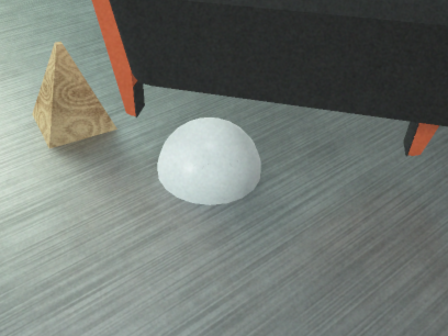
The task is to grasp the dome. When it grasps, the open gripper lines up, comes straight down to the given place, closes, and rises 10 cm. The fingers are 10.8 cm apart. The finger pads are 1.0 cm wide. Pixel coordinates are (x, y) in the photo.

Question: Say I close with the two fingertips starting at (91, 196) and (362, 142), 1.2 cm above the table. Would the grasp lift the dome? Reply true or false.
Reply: false
